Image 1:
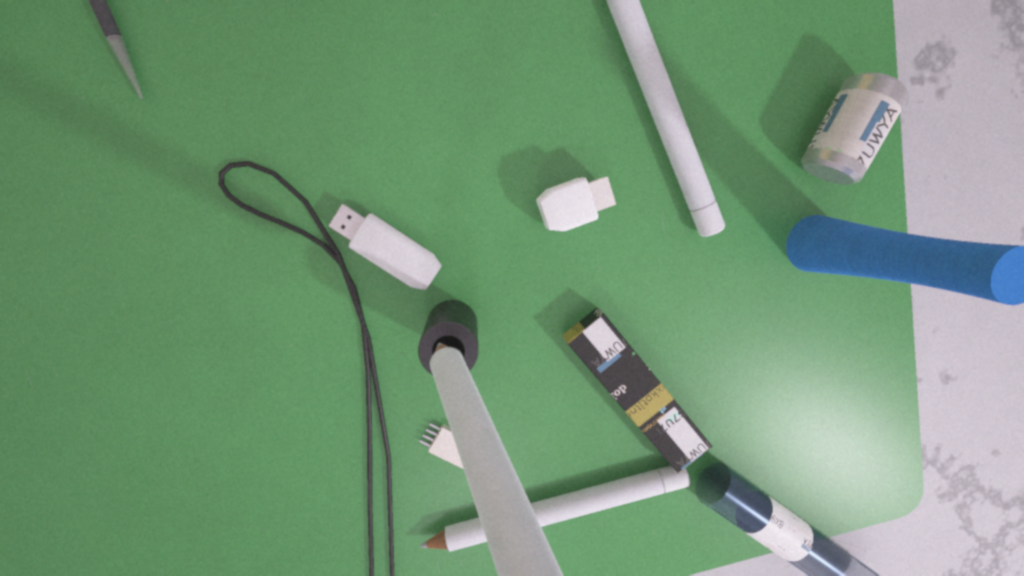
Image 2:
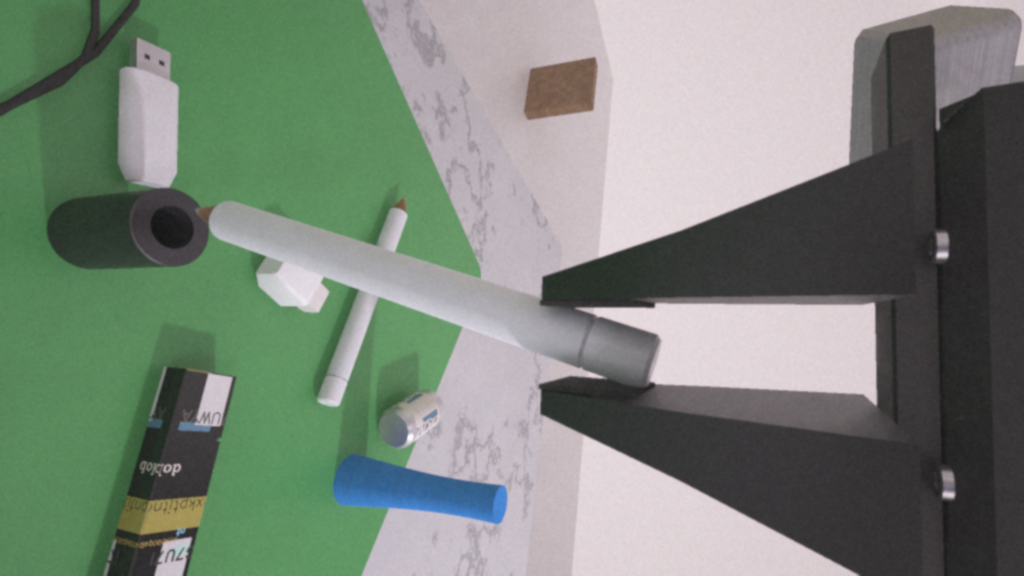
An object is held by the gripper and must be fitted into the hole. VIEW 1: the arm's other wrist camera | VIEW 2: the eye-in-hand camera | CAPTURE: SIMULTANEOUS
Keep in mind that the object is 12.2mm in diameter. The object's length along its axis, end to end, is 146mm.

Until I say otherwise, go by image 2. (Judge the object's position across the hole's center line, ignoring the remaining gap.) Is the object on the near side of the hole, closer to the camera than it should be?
No

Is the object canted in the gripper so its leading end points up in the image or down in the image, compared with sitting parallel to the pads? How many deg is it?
up, 16 degrees

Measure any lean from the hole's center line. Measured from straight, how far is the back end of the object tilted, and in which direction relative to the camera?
4°, toward the camera

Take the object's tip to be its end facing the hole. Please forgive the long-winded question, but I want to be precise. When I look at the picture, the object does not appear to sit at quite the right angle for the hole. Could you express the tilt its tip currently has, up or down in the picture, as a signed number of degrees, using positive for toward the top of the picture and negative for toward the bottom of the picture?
+16°

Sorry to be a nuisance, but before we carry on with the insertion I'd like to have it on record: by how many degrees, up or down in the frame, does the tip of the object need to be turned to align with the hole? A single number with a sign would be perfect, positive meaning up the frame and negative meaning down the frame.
-16°
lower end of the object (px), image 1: (439, 344)
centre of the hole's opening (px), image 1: (448, 351)
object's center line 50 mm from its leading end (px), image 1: (468, 417)
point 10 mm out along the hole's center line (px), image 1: (447, 359)
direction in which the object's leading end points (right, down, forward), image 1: [-0.30, -0.36, 0.88]
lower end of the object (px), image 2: (196, 210)
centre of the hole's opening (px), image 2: (173, 227)
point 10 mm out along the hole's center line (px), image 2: (194, 225)
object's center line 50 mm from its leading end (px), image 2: (313, 249)
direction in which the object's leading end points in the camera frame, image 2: [-0.89, -0.28, 0.37]
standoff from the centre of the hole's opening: 7 mm
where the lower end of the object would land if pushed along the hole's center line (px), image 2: (181, 211)
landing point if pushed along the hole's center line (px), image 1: (440, 339)
